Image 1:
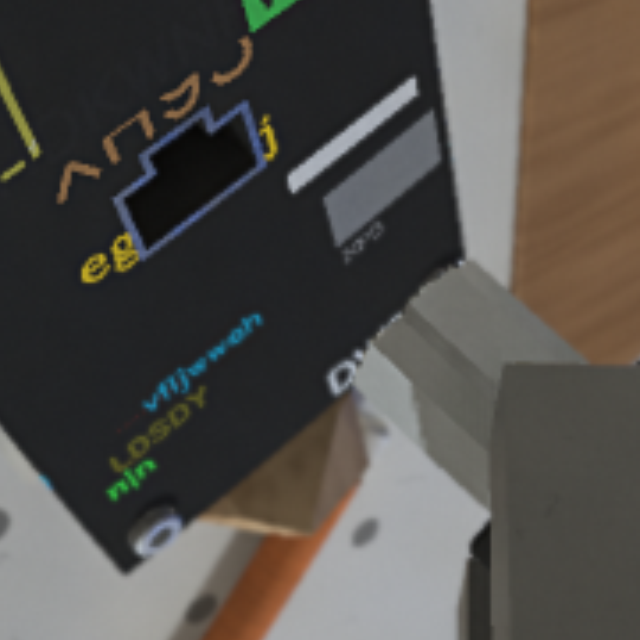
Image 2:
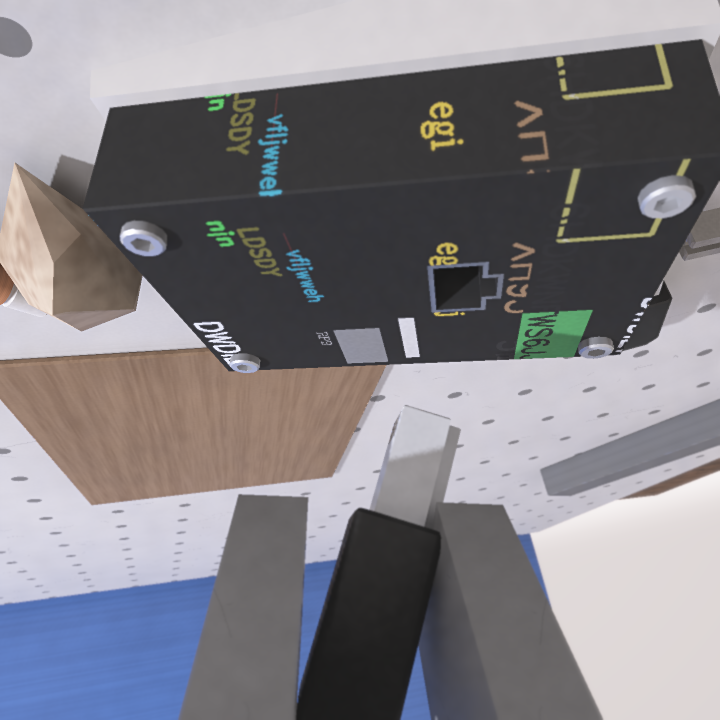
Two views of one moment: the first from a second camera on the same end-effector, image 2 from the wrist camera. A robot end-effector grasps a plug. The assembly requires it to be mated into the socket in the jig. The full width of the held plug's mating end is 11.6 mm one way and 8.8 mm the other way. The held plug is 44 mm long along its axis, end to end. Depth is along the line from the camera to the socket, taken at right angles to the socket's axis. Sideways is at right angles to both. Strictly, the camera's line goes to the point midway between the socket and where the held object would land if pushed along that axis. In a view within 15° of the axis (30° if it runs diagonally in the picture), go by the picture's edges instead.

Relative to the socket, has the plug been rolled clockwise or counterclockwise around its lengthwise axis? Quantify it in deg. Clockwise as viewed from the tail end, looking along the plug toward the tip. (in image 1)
clockwise, 14°
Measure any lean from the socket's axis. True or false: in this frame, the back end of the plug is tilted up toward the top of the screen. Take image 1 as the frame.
False
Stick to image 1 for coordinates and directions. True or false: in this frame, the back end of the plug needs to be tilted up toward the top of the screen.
True
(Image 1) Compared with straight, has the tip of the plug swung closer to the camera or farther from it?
closer
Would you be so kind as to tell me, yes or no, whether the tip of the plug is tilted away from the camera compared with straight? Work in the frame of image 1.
No
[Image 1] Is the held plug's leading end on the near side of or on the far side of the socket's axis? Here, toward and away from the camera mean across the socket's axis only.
far side
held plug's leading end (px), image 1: (410, 319)
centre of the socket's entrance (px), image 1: (193, 181)
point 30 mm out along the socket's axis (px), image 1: (462, 417)
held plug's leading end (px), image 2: (420, 420)
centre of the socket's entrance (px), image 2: (458, 288)
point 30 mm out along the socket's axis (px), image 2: (468, 492)
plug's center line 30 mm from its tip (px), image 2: (361, 640)
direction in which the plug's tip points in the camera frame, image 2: [0.28, -0.90, 0.33]
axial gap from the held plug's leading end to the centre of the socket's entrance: 19 mm
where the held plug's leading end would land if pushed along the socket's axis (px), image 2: (418, 308)
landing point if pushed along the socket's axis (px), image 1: (257, 190)
